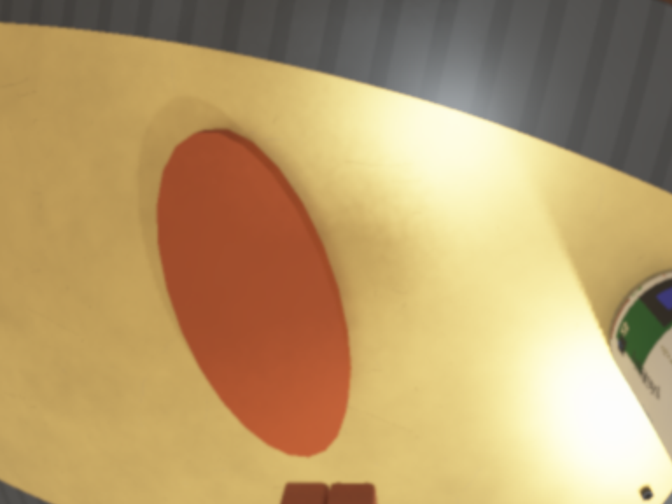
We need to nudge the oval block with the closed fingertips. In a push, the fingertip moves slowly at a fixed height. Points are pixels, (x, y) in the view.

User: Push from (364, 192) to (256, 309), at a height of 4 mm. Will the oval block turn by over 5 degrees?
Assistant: No
